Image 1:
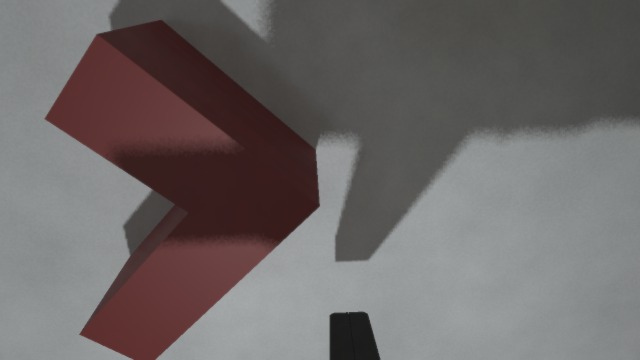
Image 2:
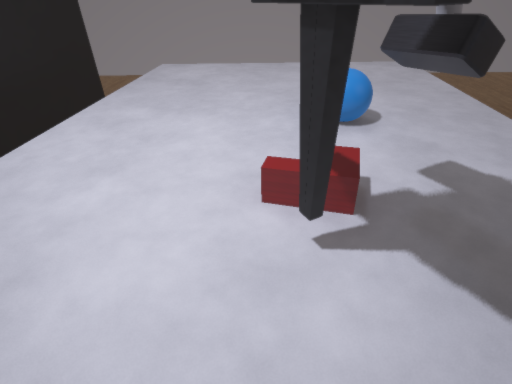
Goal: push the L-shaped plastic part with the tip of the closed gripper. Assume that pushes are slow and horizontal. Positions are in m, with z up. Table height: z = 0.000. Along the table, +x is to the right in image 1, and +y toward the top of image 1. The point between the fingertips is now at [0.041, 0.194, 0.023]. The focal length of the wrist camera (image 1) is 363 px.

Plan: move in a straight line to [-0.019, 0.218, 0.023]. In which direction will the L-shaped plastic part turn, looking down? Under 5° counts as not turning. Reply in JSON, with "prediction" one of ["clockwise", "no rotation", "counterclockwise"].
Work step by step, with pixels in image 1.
The push goes from [347, 321] to [131, 266].
In image 1, it goes mostly left.
The center of mass is at [196, 202]. Projected to the push's height, it's at [189, 216].
The push's line passes below the center of mass.
Pushing left, below the center of mass, turns it clockwise.
Answer: {"prediction": "clockwise"}
